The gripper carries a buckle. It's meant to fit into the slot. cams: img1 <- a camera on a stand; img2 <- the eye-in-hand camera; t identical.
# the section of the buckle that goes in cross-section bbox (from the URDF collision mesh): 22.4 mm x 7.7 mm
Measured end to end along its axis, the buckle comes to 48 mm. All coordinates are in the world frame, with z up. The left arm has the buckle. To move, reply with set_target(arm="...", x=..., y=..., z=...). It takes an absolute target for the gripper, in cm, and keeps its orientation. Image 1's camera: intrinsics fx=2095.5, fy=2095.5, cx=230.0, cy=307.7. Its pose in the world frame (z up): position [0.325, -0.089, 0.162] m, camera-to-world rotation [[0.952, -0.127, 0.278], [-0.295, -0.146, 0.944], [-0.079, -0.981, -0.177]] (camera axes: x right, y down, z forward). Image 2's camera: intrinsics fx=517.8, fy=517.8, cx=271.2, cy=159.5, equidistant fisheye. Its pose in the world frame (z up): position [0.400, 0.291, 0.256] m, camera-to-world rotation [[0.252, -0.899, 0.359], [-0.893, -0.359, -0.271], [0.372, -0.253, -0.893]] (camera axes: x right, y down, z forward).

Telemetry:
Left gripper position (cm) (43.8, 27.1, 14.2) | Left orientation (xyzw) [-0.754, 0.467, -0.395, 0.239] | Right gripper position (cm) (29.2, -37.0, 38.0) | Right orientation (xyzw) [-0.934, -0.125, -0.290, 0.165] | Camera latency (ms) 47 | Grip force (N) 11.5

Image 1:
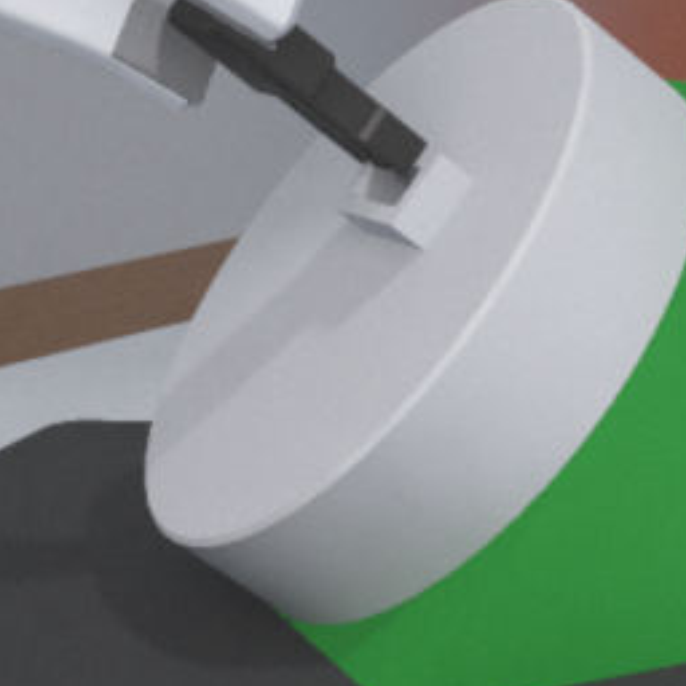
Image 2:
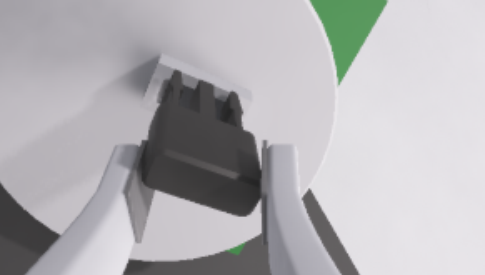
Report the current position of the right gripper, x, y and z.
(29.2, -37.0, 38.0)
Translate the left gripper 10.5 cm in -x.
set_target(arm="left", x=33.3, y=27.1, z=14.2)
